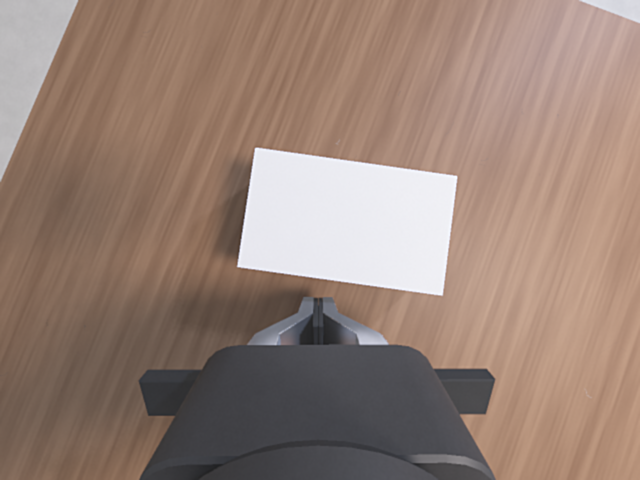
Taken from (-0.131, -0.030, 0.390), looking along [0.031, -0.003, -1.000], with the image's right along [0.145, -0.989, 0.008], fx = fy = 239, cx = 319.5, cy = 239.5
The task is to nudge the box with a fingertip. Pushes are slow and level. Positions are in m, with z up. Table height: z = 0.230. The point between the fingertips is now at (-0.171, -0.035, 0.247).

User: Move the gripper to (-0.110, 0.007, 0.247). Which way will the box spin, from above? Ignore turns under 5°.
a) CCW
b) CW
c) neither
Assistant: b
